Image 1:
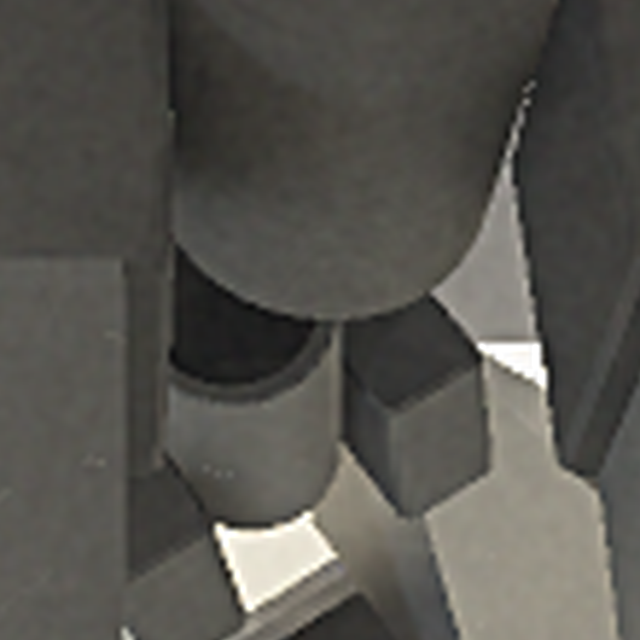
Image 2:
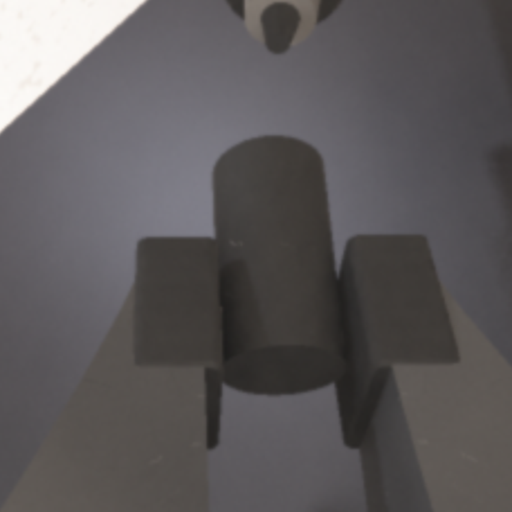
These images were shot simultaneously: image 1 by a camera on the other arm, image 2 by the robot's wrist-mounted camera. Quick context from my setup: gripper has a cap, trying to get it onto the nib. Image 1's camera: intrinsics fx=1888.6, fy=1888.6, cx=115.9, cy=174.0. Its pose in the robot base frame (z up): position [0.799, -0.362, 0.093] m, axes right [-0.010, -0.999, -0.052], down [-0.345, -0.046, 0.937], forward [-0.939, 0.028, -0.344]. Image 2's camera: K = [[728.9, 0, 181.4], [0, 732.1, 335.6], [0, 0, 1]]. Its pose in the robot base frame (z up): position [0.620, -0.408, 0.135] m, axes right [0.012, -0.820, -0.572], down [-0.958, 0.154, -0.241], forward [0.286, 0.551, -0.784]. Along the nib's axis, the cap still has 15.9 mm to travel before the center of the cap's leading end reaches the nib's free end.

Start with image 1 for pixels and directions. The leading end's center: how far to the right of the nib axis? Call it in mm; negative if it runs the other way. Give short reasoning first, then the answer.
Leading end at [230, 304], nib at [302, 280]
Gap along the axis ≈ 15.9 mm
Pushed straight on, it lands at [243, 188]
Its miss has a component of 71.3 px to the left
Scale that way ≈ 16.03 px/mm
Offset = 71.3 / 16.03 = 4.4 mm
Final answer: -4.4
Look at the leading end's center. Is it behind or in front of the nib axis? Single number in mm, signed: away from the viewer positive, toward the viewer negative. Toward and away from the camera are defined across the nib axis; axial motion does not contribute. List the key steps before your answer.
Image 1: leading end at [230, 304], nib at [302, 280]
Image 2: leading end at [267, 171], nib at [278, 44]
Let g be the gap along the axis, d the offset away from image 1's camera, and s the offset to the right in image 1
s ≈ -4.4 mm
In image 1 it looks 2.5 mm out along the axis: 0.48 g - 0.88 d - 0.03 s = 2.5
In image 2 it looks 16.2 mm out along the axis: 0.67 g + 0.58 d - 0.46 s = 16.2
Solving: g = 16.0 mm, d = 6.0 mm
Final answer: 6.0
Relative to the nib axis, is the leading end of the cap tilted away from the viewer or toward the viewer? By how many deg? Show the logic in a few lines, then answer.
Leading end at [230, 304]
20 mm back along its center line: [245, 403]
If it were straight, that would be at [217, 420]
The difference has a component of 19.7 px away from the viewer
At about 11.46 px/mm, that's 19.7 / 11.46 = 1.7 mm
Its tail end leans asin(1.7 / 20) = 5° that way, so its leading end points toward the viewer
Final answer: 5 degrees toward
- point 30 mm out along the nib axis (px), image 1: [269, 469]
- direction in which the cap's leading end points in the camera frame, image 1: [-0.11, -0.46, -0.88]
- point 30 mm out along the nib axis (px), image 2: [261, 225]
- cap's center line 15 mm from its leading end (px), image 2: [274, 266]
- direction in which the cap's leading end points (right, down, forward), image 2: [-0.01, -0.90, 0.44]
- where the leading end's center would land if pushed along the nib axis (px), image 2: [275, 85]
